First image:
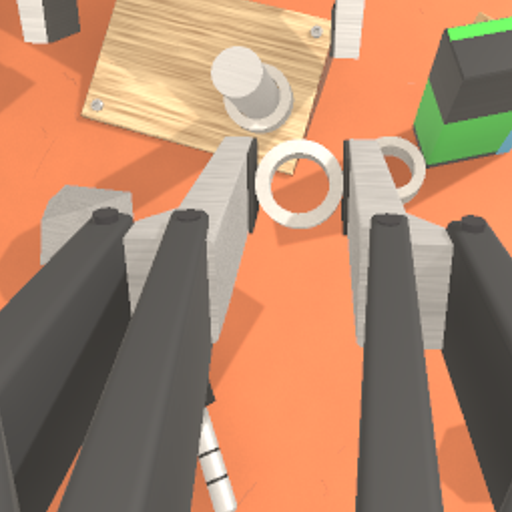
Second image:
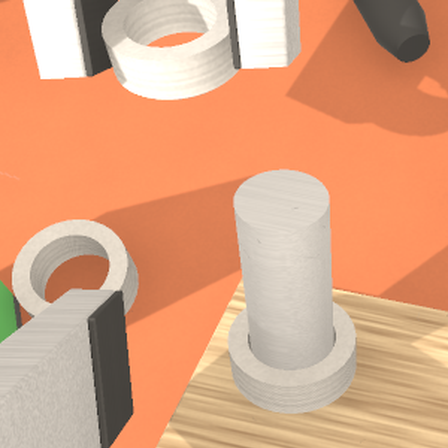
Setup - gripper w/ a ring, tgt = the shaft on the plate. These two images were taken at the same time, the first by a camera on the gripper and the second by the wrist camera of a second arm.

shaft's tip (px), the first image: [236, 71]
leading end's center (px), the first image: [300, 186]
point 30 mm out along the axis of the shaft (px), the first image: [210, 39]
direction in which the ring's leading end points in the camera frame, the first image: [0.02, 0.15, 0.99]
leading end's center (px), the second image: [180, 59]
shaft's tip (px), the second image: [281, 199]
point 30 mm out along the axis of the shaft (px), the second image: [268, 30]
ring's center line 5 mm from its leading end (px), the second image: [174, 34]
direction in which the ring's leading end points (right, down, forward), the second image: [0.04, 0.61, 0.79]
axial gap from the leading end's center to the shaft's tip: 3.8 mm
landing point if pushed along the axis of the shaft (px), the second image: [183, 77]
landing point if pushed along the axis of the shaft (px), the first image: [301, 187]
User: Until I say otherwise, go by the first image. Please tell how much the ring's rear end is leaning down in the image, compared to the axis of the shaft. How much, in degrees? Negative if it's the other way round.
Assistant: -3.4
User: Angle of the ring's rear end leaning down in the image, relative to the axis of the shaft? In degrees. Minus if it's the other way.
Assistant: -3.4
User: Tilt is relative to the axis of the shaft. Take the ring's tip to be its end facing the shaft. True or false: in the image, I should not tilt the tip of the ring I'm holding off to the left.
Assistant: True
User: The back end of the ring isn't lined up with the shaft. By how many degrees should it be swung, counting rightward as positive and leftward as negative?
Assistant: -4.7°
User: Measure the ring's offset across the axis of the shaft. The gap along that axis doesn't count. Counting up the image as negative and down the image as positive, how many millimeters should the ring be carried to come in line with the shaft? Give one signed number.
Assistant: -34.1 mm
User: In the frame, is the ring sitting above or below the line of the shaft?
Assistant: Below
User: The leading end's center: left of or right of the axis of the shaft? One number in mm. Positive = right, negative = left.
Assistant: 19.1
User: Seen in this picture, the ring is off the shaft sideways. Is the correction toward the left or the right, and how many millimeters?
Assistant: Toward the left, 19.1 mm
